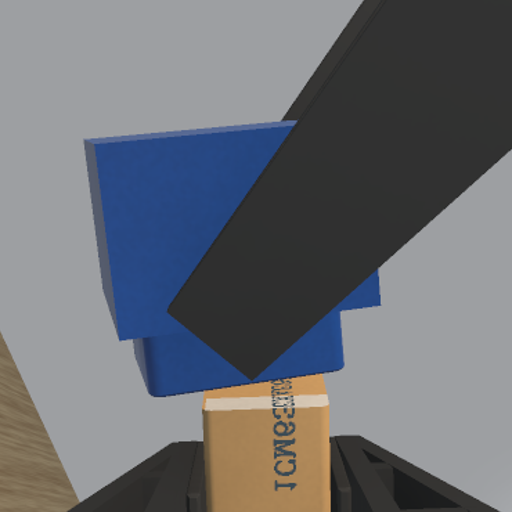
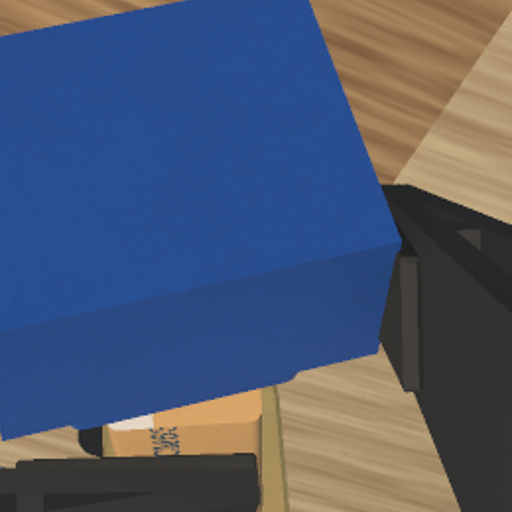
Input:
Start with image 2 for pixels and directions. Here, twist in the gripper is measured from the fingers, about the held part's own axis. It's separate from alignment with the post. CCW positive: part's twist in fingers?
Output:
+10.9°
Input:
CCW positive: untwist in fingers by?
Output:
-10.9°
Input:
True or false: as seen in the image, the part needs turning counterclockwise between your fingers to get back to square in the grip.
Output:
False
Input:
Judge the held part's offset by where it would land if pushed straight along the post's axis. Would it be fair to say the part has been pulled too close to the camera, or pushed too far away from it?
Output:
pushed
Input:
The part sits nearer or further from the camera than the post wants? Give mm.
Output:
Further, 4.1 mm.
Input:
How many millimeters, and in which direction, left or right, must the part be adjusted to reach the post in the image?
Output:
1.5 mm, right
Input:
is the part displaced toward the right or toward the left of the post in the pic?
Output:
toward the left
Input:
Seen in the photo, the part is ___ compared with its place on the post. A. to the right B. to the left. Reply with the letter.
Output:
B
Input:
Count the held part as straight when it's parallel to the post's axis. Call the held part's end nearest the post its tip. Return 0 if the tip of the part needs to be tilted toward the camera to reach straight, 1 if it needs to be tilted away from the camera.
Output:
1
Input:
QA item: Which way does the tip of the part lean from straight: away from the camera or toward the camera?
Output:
The tip leans 3.6° toward the camera.
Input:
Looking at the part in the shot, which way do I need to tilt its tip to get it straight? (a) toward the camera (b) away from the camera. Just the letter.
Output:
b
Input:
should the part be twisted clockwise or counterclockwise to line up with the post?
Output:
clockwise
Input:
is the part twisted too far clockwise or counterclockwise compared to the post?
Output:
counterclockwise
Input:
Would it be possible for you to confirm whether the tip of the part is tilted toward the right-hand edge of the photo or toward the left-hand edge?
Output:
It is tilted toward the left-hand edge.
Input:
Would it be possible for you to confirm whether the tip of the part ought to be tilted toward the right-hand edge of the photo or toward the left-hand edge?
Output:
It ought to be tilted toward the right-hand edge.
